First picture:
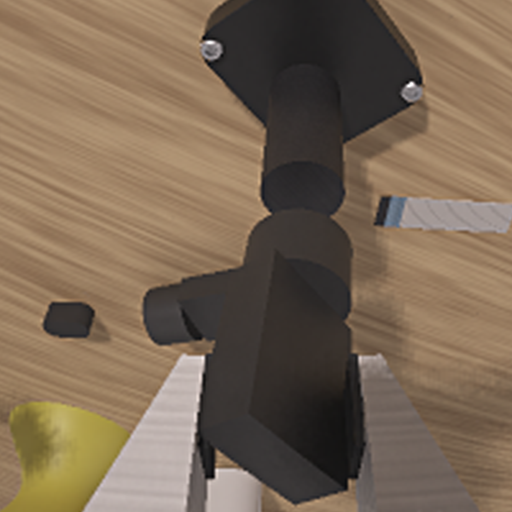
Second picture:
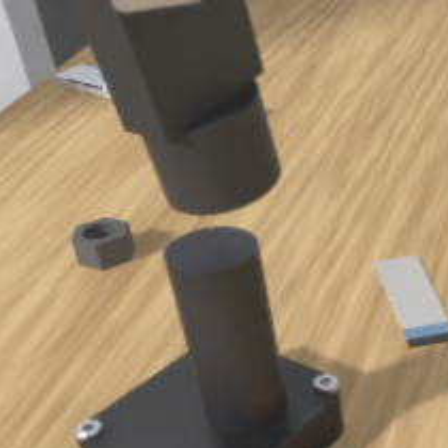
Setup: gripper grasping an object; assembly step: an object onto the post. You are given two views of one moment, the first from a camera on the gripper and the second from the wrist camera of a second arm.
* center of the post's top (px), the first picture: [302, 193]
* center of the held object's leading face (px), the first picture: [299, 250]
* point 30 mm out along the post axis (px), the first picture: [300, 282]
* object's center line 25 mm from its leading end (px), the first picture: [291, 322]
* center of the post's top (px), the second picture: [211, 248]
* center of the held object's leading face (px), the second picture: [224, 183]
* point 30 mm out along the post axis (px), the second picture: [181, 116]
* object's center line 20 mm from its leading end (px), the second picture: [193, 93]
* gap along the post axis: 14.7 mm
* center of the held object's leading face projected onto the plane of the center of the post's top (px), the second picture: [236, 244]
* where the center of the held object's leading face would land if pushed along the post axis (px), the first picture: [300, 210]

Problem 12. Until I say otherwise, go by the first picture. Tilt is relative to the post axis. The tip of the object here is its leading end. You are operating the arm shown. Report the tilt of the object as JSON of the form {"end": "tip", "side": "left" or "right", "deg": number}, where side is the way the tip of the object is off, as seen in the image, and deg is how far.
{"end": "tip", "side": "right", "deg": 3}

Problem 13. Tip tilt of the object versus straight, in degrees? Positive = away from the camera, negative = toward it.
+7°

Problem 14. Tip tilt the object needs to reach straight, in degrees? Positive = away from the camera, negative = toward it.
-7°

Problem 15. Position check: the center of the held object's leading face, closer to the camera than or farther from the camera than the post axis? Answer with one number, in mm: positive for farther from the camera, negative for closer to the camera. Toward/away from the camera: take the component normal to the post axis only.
5.9

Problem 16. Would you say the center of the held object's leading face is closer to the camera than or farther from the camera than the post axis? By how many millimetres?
5.9 mm farther
